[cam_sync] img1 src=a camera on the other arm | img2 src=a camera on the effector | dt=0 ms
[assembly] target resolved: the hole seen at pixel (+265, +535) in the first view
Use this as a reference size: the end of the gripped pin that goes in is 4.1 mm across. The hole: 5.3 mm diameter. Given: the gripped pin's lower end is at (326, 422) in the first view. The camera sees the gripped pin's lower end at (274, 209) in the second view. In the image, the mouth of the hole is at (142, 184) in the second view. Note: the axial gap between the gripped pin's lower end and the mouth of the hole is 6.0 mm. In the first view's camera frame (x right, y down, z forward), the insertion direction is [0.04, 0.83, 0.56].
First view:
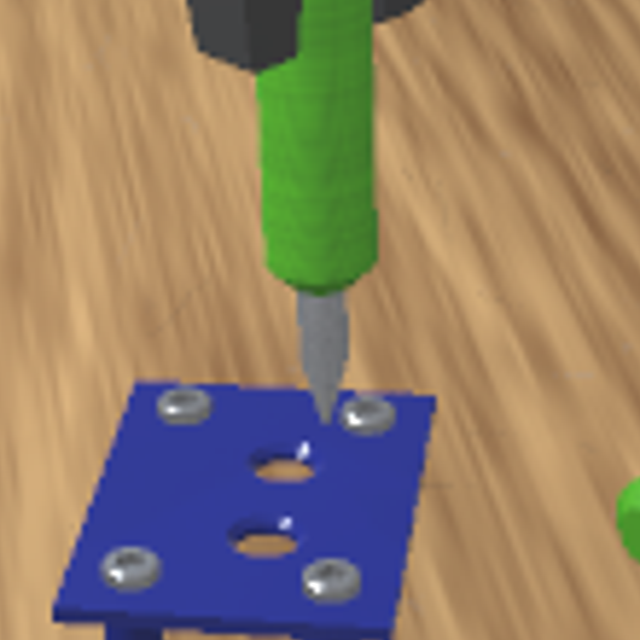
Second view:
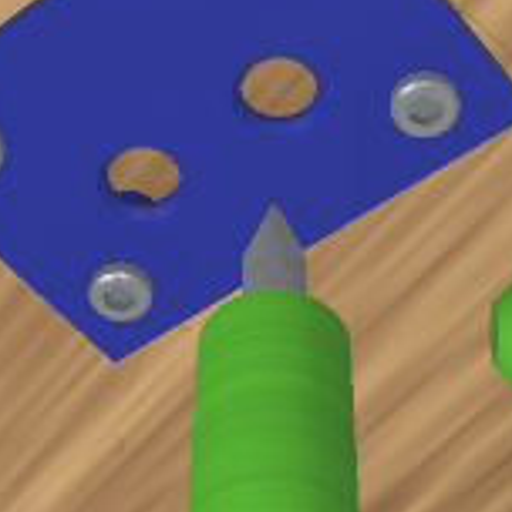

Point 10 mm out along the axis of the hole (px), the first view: (264, 430)
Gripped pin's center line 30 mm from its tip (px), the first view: (315, 86)
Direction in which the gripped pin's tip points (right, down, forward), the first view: [0.06, 0.84, 0.54]
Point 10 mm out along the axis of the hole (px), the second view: (133, 270)
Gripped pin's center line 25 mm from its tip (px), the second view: (273, 462)
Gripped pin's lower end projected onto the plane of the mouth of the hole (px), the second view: (274, 158)
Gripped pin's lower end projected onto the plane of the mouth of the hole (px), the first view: (326, 484)
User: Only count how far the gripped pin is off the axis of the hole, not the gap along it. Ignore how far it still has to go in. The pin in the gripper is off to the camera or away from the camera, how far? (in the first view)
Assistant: Away from the camera, 8.2 mm.
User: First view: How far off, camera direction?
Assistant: 8.2 mm too far from the camera.
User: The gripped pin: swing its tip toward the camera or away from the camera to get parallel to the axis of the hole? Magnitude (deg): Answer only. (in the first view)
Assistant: Away, 1°
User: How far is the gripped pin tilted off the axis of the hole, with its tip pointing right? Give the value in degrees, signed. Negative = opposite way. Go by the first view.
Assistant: 1
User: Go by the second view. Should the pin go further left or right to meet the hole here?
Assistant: left
